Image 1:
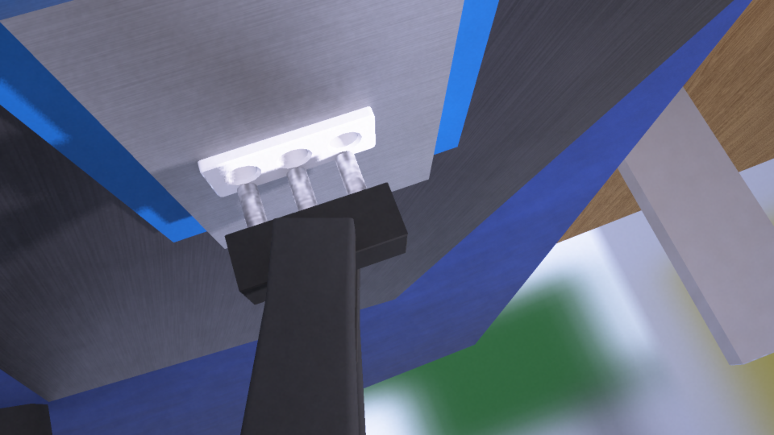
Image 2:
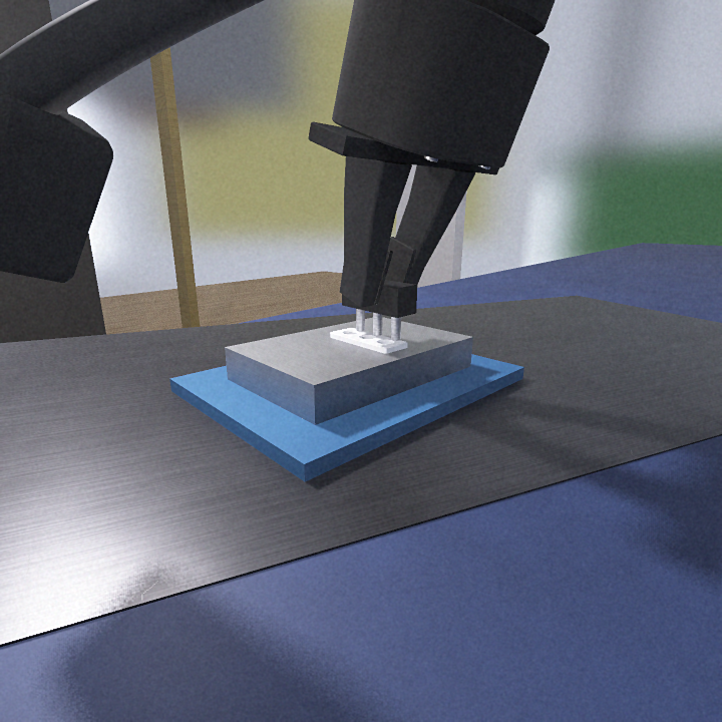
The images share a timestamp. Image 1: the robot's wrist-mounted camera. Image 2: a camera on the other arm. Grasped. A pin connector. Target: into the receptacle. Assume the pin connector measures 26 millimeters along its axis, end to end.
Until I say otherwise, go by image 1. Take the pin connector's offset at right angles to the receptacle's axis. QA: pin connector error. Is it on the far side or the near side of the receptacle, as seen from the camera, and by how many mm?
Far side, 6.2 mm
